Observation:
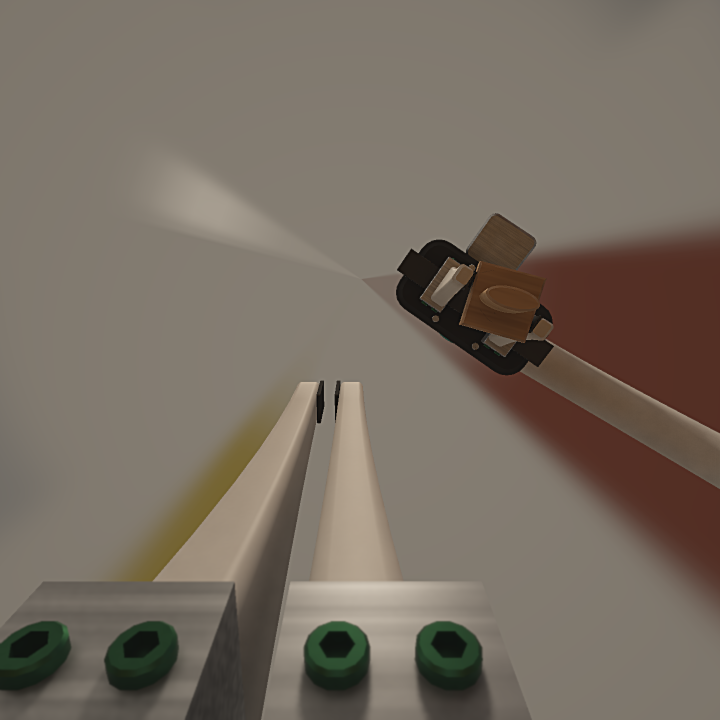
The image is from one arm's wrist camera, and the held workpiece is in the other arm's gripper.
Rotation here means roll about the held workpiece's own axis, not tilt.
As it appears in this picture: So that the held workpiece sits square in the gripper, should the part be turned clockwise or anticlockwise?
Clockwise
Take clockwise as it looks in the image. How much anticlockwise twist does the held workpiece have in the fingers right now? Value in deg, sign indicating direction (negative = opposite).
18.5
